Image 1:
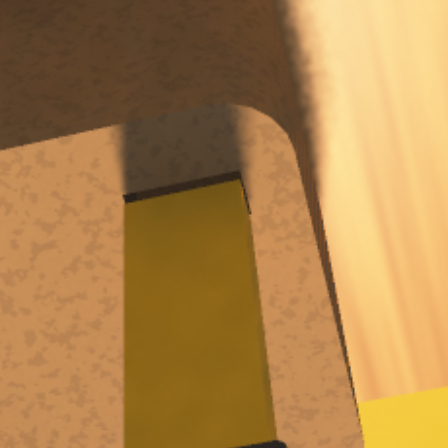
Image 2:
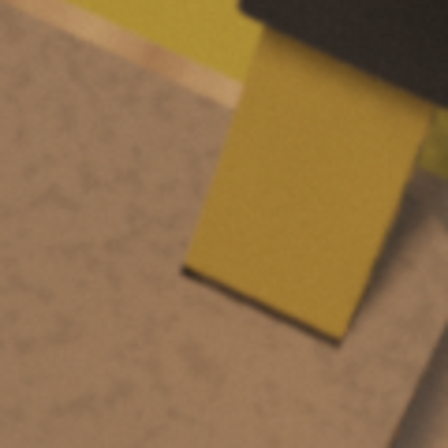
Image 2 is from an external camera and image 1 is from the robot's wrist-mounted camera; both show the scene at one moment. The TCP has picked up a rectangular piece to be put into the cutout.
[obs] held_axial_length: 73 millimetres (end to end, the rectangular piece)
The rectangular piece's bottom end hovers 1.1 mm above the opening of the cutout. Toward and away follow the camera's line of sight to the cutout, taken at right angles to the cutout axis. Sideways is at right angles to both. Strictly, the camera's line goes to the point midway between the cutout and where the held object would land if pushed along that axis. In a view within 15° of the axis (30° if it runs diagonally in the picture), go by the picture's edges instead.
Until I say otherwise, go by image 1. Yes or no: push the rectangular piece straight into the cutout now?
Yes. It's lined up and straight, so push it straight in.
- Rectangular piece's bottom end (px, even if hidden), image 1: (187, 210)
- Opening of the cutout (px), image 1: (187, 204)
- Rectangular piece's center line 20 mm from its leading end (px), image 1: (194, 321)
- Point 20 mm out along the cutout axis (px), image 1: (193, 315)
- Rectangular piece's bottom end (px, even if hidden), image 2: (277, 274)
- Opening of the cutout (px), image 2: (274, 280)
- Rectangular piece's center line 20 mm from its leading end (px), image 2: (321, 152)
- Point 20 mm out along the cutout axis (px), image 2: (318, 158)
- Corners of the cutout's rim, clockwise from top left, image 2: (210, 211), (370, 286), (339, 350), (178, 274)
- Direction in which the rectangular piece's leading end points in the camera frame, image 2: [-0.08, 0.54, 0.84]
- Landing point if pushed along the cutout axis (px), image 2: (274, 280)
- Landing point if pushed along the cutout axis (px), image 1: (187, 204)
